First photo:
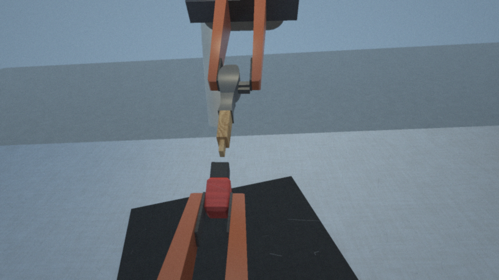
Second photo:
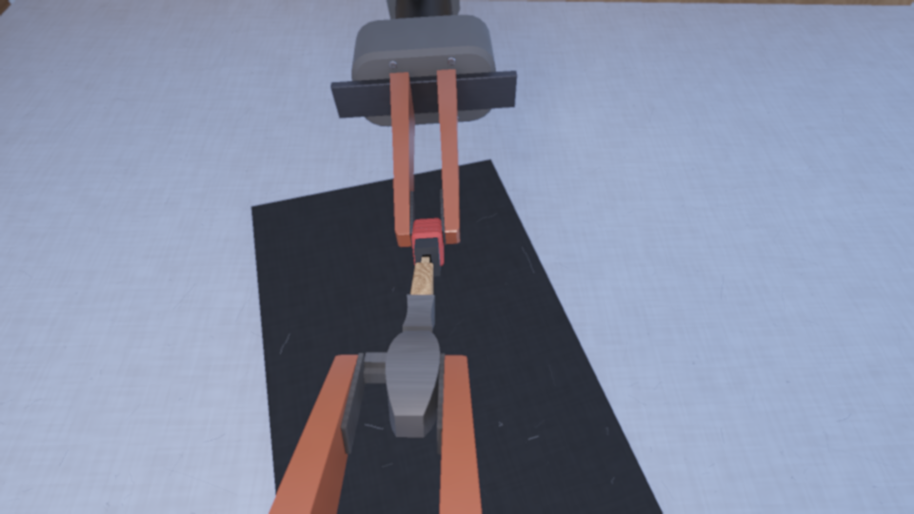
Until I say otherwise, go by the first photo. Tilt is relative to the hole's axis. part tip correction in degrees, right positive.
2

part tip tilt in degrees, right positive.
-2

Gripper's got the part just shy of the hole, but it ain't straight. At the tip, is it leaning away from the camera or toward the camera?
Toward

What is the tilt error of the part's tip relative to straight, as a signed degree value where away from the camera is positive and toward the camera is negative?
-4°

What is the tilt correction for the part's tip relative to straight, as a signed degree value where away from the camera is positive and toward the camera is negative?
+4°

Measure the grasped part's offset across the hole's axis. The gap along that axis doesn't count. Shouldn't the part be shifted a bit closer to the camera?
No

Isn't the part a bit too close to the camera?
Yes
